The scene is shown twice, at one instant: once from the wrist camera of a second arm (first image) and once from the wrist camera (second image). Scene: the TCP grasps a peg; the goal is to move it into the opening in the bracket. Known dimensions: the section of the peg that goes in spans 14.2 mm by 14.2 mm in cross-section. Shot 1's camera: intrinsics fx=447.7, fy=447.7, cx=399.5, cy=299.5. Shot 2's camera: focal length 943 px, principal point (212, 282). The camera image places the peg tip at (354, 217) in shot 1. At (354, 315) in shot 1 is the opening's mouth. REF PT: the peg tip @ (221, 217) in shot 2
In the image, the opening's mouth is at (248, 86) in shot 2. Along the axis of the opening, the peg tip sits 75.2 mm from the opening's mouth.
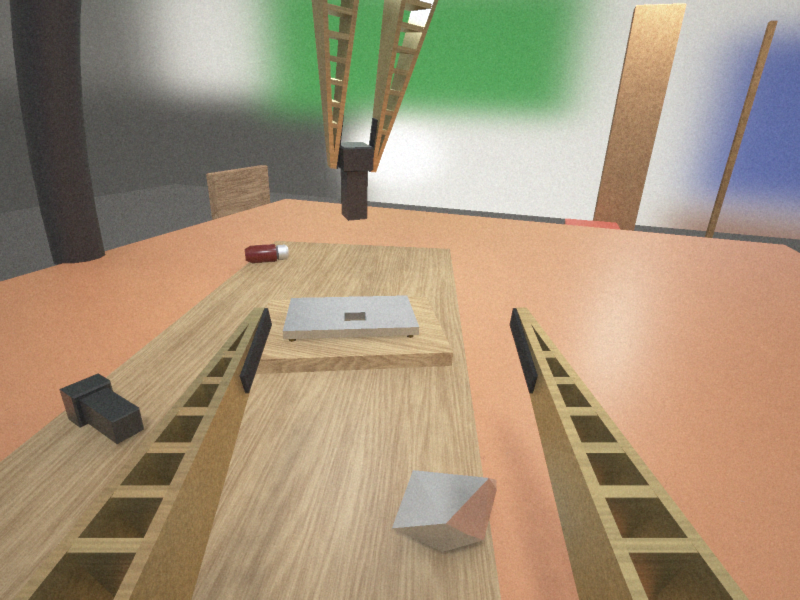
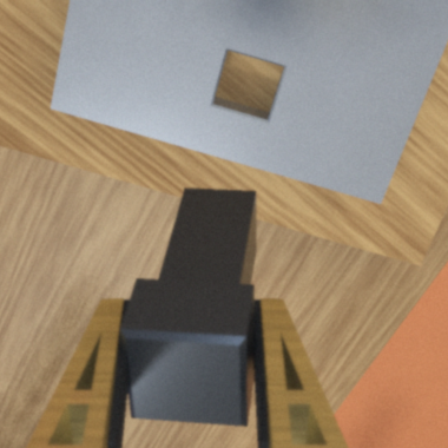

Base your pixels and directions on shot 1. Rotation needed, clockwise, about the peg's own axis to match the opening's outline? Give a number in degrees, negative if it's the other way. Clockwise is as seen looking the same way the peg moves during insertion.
16

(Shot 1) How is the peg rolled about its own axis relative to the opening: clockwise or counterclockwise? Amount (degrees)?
16° counterclockwise

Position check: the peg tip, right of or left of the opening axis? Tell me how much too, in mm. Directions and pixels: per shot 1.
0.2 mm right

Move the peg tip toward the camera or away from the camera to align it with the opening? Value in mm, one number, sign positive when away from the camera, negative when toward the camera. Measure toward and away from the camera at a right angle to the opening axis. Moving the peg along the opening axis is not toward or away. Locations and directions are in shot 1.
0.2

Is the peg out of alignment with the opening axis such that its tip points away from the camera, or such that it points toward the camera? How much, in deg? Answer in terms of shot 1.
6° away

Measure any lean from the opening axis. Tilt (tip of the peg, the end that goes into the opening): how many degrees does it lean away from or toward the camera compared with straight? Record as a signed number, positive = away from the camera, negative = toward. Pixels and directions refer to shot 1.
6°
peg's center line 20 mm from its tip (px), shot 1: (354, 188)
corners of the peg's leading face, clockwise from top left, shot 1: (342, 215), (360, 213), (366, 219), (348, 220)
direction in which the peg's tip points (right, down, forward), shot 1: [-0.04, 0.88, 0.48]
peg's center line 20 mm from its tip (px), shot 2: (208, 277)
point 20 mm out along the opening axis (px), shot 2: (242, 114)
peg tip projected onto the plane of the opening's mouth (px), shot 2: (248, 87)
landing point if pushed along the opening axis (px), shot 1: (355, 316)

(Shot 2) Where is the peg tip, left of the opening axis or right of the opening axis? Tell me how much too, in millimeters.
0.2 mm right

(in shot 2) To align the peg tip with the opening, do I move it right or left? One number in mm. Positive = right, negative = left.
-0.2
